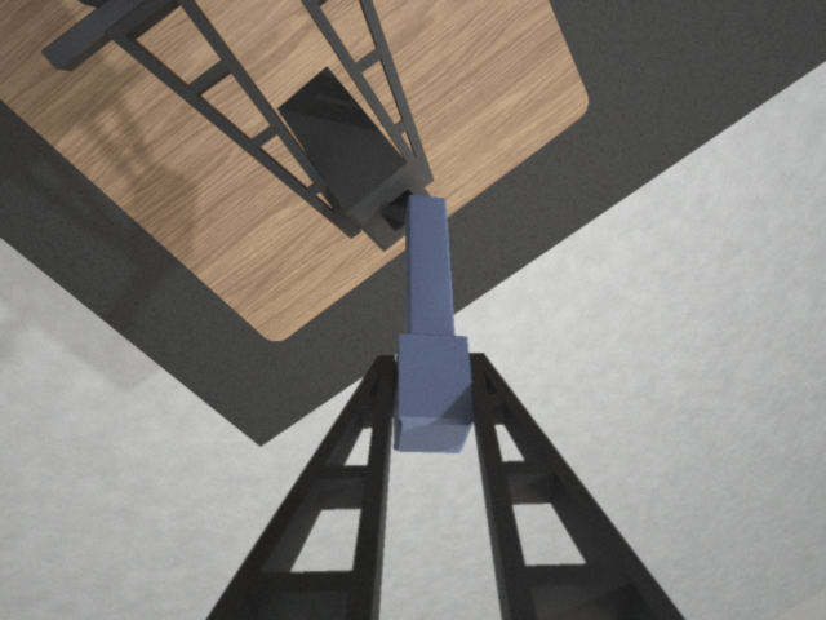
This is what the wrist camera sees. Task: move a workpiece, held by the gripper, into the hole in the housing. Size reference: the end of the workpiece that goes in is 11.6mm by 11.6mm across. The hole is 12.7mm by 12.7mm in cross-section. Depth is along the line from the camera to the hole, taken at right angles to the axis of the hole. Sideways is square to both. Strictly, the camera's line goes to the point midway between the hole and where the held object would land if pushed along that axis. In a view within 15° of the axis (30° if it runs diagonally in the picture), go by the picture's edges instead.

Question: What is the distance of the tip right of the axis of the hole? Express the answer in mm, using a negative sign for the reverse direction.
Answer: 5.9
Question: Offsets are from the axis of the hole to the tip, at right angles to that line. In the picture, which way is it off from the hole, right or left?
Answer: right
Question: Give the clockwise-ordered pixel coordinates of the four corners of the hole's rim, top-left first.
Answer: [377, 212], [408, 188], [424, 209], [395, 232]
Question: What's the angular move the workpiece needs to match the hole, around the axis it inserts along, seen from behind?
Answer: 34 degrees counterclockwise
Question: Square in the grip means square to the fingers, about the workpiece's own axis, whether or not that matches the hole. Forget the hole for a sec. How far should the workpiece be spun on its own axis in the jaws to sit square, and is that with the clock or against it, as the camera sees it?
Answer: 8 degrees against the clock
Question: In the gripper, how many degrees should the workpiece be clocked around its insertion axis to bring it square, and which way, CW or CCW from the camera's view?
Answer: 8° CCW
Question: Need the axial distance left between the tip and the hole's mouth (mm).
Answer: 11.9 mm
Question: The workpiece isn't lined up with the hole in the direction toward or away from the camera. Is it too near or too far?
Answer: Too near
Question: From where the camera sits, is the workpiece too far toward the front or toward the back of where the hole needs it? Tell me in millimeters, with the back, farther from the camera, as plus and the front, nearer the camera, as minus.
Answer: -6.2 mm
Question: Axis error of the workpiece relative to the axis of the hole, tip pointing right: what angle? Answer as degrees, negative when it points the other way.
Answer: 23
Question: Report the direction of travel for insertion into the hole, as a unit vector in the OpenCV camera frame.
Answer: [-0.47, -0.70, 0.53]
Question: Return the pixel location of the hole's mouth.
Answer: [401, 210]
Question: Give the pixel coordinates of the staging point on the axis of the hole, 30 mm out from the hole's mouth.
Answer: [446, 270]
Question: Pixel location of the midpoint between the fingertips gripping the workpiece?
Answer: [430, 362]
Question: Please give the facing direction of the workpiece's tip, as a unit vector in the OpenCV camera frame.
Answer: [-0.02, -0.78, 0.62]
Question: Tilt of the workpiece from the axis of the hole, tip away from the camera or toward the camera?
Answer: away
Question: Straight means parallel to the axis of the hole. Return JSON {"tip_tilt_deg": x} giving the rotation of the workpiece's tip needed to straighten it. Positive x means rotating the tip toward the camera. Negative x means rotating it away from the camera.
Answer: {"tip_tilt_deg": 14}
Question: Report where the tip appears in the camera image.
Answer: [425, 211]
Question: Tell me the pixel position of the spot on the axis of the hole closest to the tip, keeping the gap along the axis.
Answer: [418, 233]
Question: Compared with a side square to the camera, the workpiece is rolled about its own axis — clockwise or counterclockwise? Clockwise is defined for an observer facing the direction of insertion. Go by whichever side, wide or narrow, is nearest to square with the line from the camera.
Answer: clockwise
